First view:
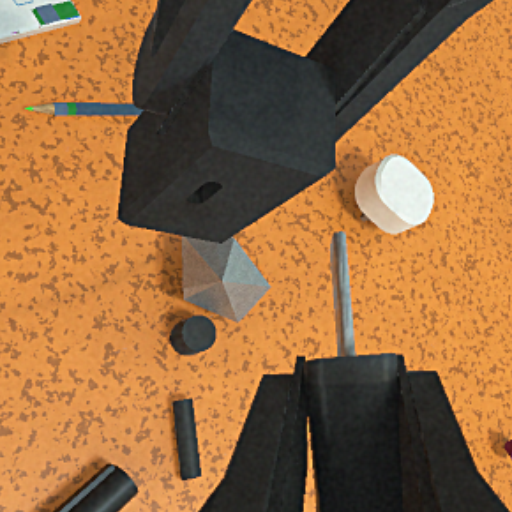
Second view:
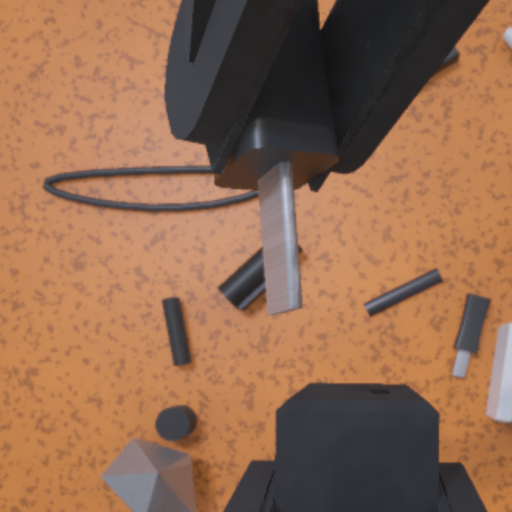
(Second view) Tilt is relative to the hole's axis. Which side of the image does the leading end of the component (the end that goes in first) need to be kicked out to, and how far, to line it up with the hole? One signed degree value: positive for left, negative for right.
5°

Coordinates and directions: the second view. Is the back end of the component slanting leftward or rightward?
It slants leftward.

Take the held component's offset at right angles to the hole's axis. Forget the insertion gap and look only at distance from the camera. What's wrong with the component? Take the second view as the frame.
Too close to the camera.

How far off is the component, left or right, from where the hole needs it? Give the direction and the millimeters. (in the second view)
11 mm left

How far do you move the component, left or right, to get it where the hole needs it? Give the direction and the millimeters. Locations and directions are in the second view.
11 mm right
